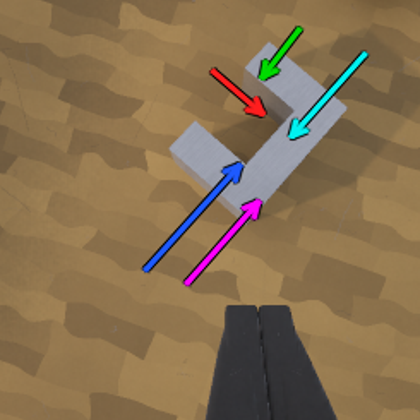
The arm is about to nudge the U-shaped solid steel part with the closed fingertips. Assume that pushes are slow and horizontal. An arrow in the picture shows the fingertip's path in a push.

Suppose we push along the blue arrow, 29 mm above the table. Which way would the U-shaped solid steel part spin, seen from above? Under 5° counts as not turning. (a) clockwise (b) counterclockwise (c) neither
c
